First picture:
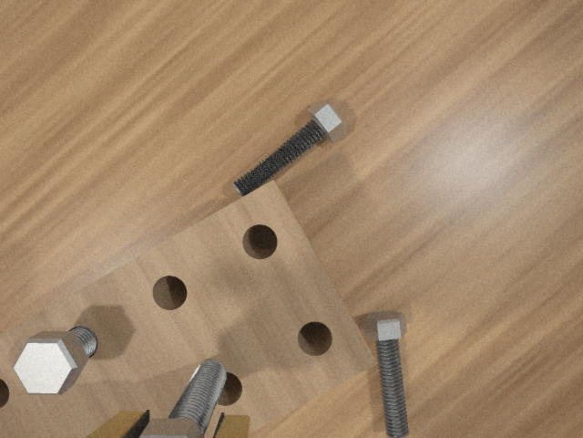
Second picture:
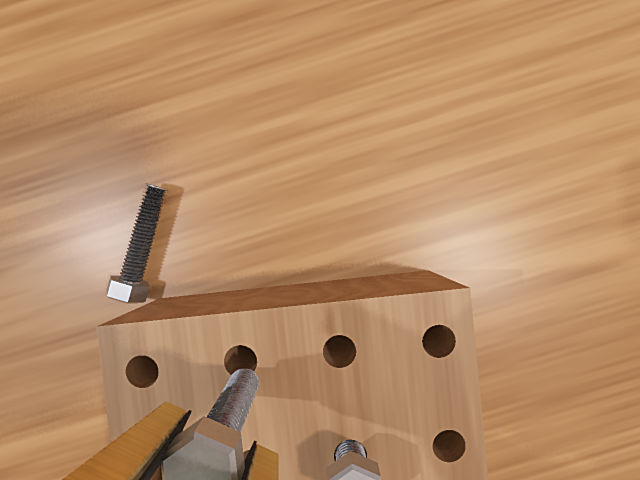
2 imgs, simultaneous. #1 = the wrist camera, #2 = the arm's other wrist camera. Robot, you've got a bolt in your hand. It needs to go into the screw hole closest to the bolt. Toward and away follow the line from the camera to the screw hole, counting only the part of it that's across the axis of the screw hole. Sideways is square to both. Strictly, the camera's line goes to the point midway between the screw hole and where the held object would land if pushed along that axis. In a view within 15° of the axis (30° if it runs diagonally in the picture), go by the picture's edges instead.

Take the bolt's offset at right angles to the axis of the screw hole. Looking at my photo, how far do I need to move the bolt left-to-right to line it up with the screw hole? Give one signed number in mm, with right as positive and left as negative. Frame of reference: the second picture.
-4 mm

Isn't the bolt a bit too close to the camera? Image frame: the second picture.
No

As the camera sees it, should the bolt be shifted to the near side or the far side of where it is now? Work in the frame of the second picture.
the near side

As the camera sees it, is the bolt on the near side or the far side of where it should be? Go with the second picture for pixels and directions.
the far side
